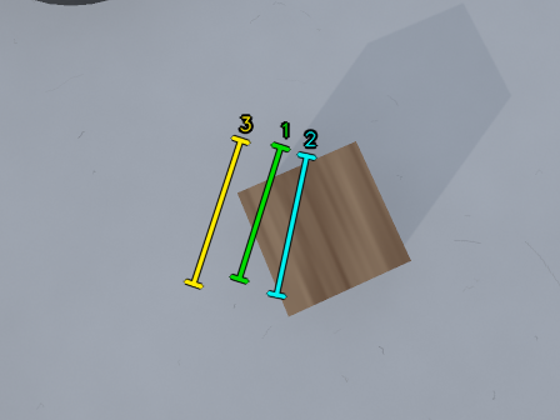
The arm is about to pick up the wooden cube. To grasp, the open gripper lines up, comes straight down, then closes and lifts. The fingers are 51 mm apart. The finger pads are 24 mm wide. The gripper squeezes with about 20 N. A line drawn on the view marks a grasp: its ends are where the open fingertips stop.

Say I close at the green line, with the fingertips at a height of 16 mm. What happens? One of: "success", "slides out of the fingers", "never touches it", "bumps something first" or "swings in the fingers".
slides out of the fingers
